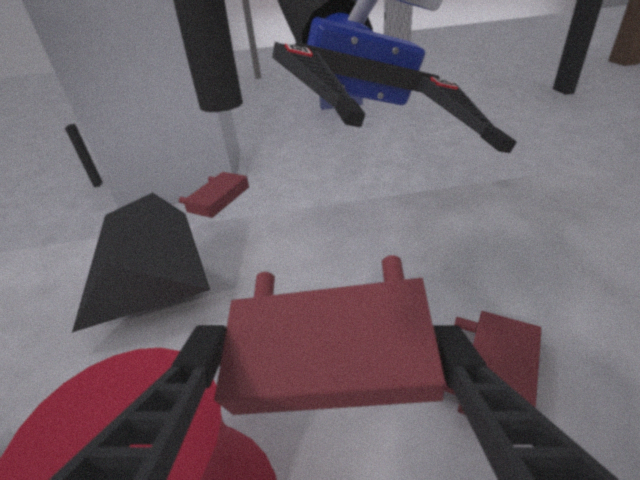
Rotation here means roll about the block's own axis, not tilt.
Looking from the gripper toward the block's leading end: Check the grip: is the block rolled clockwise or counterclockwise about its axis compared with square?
counterclockwise
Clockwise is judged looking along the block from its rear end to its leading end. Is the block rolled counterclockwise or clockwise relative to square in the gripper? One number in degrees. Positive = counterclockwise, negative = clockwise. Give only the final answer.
12
